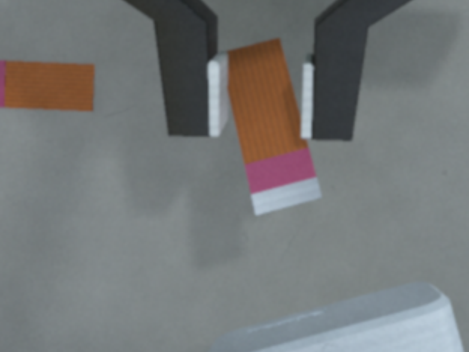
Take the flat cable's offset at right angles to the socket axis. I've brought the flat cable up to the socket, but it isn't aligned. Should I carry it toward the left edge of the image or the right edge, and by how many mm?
The left edge, 5.2 mm

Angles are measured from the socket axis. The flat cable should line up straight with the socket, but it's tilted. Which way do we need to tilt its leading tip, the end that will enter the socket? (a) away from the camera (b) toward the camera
a

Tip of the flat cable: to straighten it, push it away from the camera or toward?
Away

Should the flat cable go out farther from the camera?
No
